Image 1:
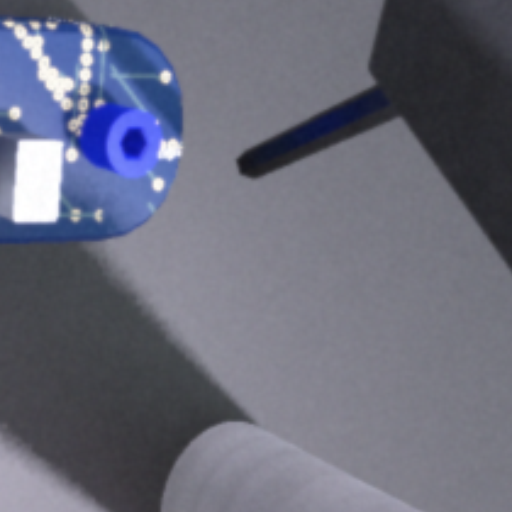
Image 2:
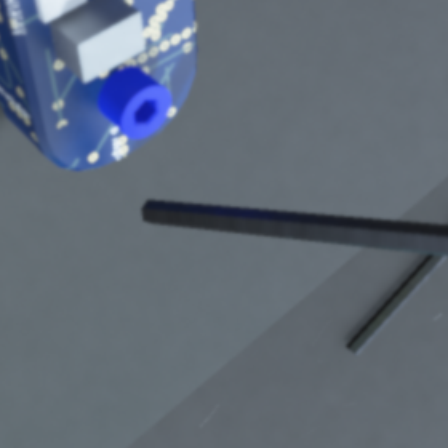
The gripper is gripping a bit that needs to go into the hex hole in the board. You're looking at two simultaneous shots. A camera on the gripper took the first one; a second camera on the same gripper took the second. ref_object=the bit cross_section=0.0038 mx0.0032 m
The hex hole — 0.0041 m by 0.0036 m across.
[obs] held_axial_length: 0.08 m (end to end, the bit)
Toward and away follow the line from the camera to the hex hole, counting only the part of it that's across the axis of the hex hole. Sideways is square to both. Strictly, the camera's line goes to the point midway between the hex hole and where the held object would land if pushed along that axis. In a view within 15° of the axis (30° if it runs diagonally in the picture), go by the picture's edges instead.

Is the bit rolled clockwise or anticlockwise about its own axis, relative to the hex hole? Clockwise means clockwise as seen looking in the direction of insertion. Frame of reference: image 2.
Clockwise

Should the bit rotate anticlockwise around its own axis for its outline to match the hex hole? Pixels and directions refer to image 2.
Yes

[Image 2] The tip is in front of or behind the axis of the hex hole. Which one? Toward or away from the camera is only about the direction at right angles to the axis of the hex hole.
Behind

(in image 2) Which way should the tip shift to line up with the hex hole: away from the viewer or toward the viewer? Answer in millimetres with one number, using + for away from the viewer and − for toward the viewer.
-14

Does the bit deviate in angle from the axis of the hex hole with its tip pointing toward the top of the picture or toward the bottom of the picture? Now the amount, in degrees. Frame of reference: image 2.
Down, 28°

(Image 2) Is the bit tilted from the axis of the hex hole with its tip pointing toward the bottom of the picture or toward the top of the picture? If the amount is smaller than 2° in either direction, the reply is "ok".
Down

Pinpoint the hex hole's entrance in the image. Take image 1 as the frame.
[134, 143]

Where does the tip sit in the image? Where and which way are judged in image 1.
[249, 165]

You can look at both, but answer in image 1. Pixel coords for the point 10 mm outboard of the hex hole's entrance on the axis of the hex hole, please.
[191, 159]

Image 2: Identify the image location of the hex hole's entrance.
[146, 112]

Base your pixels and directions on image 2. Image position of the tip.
[148, 211]

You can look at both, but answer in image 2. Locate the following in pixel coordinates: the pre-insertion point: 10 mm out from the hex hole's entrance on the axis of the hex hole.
[193, 153]

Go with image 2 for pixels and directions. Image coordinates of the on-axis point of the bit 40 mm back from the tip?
[408, 236]

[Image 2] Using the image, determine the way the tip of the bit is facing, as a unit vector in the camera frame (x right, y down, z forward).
[-0.67, -0.04, 0.74]

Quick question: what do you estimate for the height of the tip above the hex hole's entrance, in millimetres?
1 mm

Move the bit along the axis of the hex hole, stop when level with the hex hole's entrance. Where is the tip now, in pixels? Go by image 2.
[143, 206]

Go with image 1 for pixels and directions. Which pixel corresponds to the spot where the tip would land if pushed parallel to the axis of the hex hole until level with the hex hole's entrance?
[242, 163]
